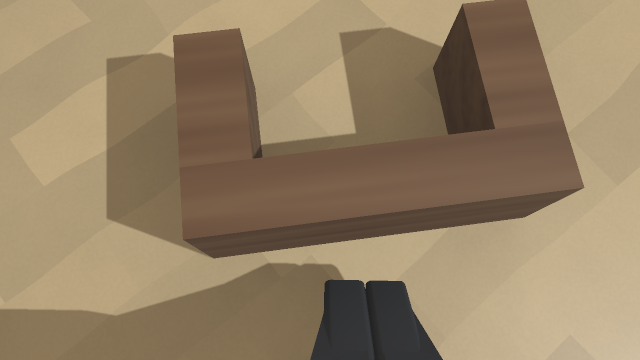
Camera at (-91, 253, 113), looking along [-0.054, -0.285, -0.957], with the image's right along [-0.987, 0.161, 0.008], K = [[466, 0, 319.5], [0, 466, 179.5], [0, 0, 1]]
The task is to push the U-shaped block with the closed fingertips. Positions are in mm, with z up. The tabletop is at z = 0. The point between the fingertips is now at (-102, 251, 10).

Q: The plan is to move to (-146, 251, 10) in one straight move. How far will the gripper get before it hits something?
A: All the way

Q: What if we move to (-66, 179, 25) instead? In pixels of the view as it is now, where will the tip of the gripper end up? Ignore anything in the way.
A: (150, 1)

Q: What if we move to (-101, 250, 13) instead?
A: (359, 303)

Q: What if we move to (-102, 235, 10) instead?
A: (349, 231)

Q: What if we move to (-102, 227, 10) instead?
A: (343, 196)
